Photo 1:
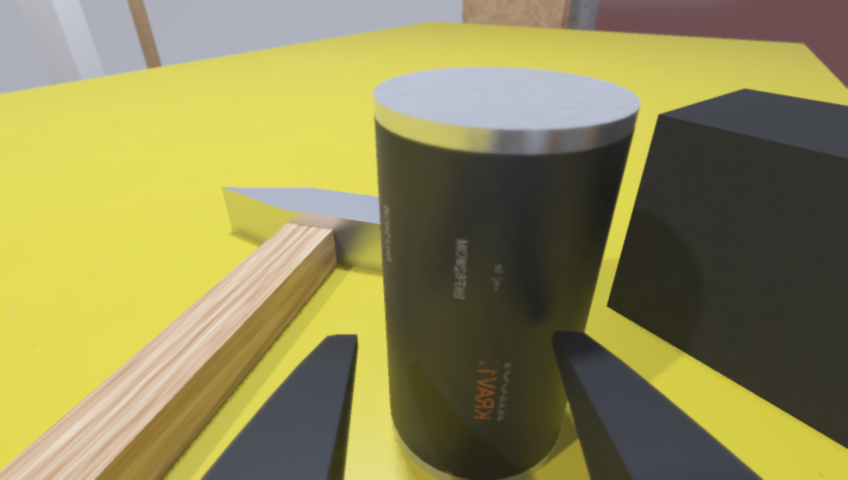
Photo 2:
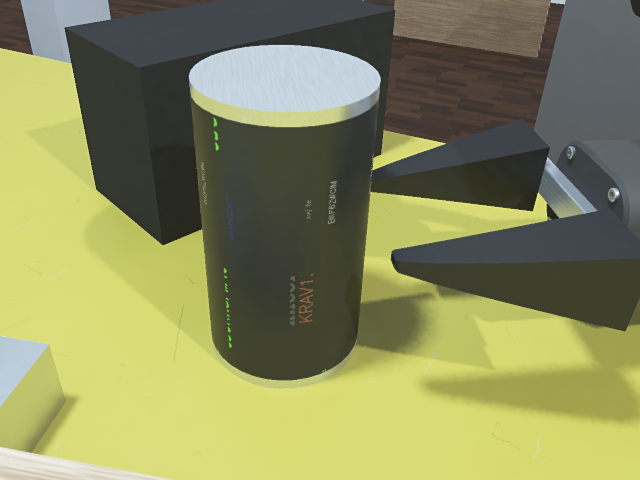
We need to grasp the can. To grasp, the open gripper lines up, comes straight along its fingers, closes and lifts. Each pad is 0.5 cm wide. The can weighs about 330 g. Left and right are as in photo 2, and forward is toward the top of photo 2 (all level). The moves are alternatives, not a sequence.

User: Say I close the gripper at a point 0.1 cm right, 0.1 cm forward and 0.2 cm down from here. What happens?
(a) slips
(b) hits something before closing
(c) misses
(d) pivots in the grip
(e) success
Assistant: c

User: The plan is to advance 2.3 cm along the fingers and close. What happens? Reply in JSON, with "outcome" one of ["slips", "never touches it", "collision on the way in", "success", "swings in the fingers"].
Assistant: {"outcome": "collision on the way in"}
